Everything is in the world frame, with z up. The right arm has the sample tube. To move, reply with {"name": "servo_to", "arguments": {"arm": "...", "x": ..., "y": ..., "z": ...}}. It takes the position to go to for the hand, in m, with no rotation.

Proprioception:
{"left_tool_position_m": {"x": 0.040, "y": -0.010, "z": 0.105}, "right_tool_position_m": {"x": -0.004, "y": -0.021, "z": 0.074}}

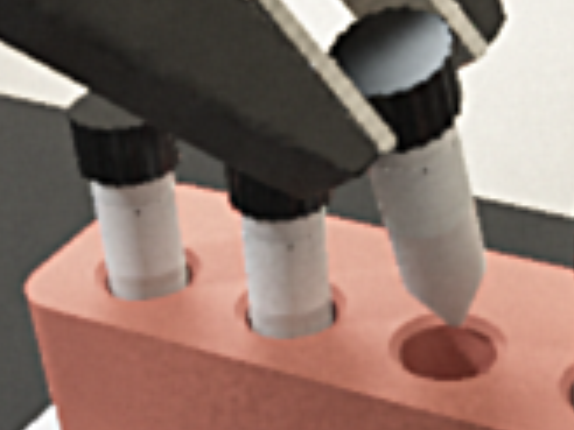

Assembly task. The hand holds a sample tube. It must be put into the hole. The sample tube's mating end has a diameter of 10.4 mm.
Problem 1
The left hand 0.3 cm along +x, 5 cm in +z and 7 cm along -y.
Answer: {"name": "servo_to", "arguments": {"arm": "left", "x": 0.043, "y": -0.080, "z": 0.155}}
